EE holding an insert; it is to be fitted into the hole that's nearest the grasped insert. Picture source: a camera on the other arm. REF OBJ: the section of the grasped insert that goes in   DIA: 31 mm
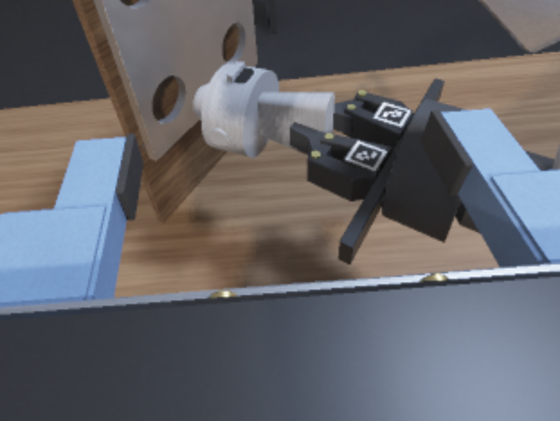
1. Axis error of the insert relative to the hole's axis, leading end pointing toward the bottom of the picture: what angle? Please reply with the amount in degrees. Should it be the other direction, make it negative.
5

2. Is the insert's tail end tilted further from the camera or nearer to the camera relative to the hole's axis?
further

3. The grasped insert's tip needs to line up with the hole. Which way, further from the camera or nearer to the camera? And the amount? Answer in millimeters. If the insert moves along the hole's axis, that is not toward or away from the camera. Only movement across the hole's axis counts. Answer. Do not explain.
nearer, 2.8 mm
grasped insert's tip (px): x=201, y=101
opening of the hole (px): x=169, y=99
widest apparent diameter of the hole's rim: 50 px
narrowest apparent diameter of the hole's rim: 31 px
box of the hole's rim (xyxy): [151, 75, 185, 123]
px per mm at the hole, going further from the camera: 0.9
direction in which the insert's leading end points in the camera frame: [-0.89, -0.21, 0.41]
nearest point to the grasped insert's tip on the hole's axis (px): x=196, y=109
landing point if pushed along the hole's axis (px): x=175, y=92
